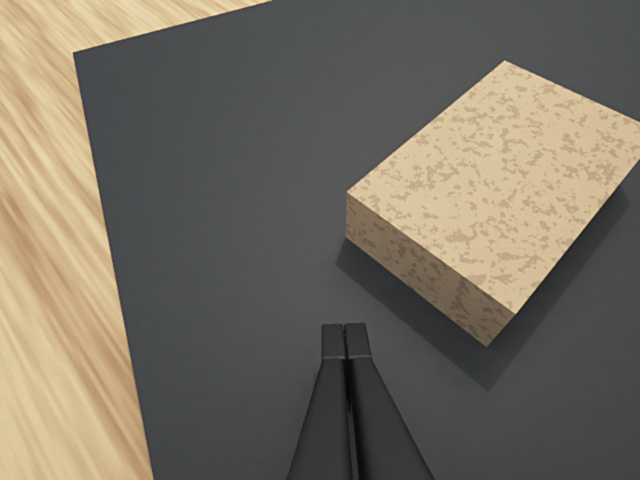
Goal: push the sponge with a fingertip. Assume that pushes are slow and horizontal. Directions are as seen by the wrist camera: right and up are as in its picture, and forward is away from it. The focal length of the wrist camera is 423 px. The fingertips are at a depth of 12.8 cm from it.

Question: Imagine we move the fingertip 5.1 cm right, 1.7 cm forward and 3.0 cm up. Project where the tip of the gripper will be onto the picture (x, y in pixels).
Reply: (489, 249)

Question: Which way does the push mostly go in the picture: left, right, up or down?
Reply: right

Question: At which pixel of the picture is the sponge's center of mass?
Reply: (496, 186)

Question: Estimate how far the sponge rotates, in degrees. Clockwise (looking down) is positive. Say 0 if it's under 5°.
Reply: -12
